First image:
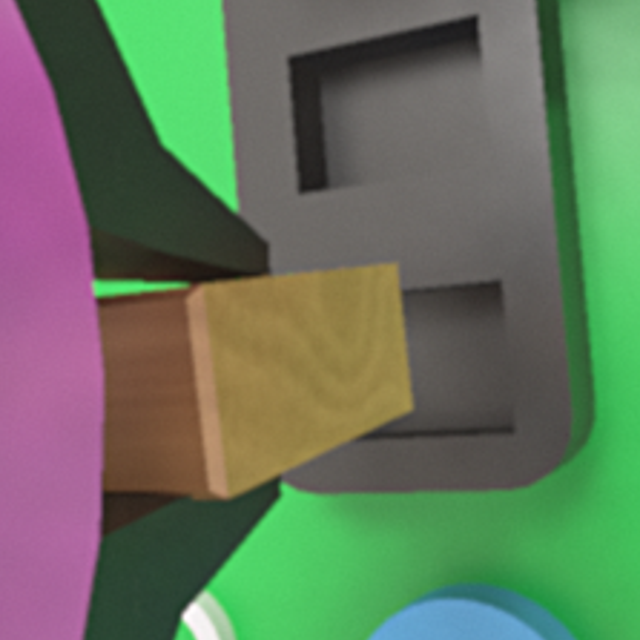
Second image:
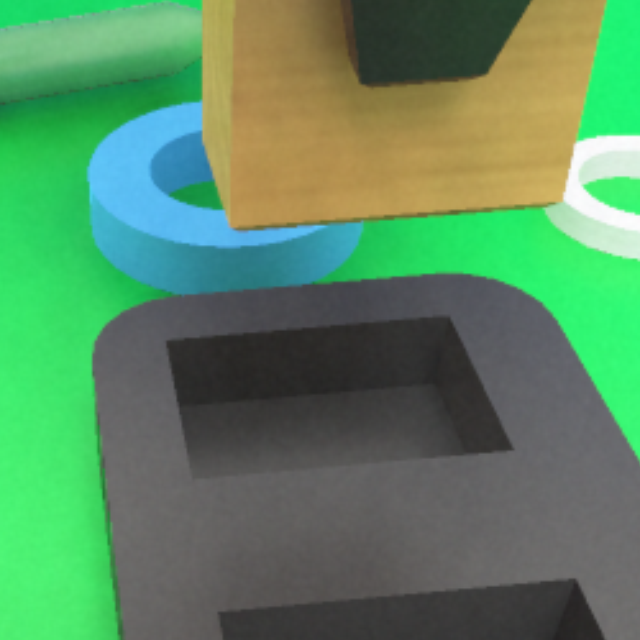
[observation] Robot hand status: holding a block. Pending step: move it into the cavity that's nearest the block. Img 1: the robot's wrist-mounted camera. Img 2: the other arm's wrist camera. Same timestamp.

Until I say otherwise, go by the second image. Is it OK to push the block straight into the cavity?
Not yet. Tilt the block's rear end 5° closer to the camera, pivoting on its leading end. Move the block 4.2 mm farther from the camera. Then guide it straight in.
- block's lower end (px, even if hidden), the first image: (306, 342)
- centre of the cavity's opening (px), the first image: (406, 364)
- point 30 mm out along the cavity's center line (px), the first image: (305, 378)
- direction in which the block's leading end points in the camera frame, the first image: [0.36, -0.08, 0.93]
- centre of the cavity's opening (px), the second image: (329, 392)
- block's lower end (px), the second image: (370, 178)
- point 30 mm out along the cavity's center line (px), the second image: (359, 143)
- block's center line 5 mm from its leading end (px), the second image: (375, 124)
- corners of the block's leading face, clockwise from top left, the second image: (213, 152), (486, 131), (545, 207), (239, 231)
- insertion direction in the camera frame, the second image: [0.05, 0.71, 0.70]
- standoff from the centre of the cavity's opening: 29.0 mm
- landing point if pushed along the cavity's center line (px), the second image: (339, 419)
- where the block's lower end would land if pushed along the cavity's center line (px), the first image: (403, 335)
